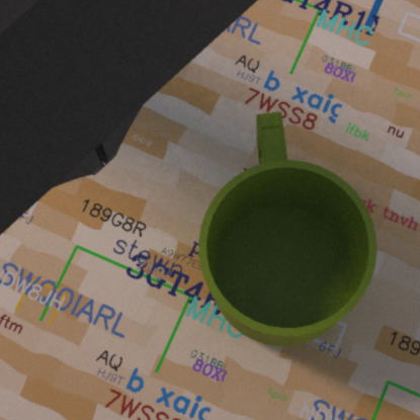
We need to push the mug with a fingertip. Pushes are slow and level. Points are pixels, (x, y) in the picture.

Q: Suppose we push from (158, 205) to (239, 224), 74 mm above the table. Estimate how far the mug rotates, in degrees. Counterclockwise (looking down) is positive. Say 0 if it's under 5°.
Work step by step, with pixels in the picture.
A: In the picture, it goes mostly right.
The center of mass is at (283, 250). Projected to the push's height, it's at (285, 236).
The push's line passes through the center of mass.
Pushing right, through the center of mass, slides it with almost no turn.
Answer: 0
